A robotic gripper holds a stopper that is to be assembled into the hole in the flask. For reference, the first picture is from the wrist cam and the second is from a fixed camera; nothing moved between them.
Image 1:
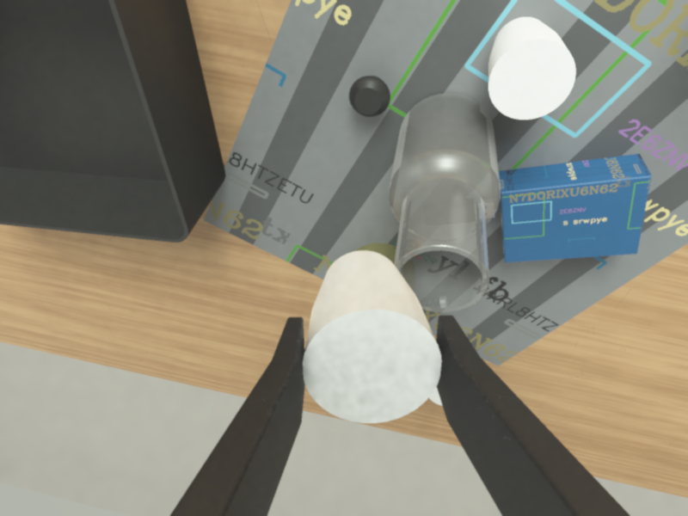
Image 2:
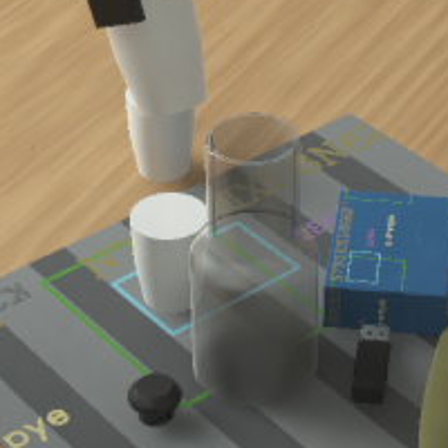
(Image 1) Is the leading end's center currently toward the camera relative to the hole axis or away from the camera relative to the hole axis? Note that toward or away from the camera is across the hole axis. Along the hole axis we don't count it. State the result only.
toward

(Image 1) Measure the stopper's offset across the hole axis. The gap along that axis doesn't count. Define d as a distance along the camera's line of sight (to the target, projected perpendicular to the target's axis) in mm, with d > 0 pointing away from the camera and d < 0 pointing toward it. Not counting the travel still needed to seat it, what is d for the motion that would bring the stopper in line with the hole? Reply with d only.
20.2

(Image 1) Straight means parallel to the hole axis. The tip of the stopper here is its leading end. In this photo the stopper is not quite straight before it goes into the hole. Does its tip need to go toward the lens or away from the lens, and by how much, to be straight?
Toward the lens, 19°

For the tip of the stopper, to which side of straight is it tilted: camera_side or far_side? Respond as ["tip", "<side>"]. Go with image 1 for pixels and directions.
["tip", "far_side"]
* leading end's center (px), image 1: (362, 285)
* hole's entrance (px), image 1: (439, 281)
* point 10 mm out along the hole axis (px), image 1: (439, 299)
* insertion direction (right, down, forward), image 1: [0.18, -0.67, 0.72]
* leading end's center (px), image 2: (173, 105)
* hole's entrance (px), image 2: (252, 137)
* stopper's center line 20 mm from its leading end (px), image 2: (160, 54)
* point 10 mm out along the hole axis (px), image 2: (252, 116)
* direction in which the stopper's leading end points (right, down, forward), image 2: [0.22, 0.94, 0.26]
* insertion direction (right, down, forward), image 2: [-0.02, 0.84, 0.54]
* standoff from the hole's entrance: 26.8 mm
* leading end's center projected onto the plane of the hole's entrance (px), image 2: (176, 164)
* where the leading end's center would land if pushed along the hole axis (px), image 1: (372, 235)

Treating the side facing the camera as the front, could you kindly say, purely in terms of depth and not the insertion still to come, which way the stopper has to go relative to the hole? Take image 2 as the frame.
Toward the back
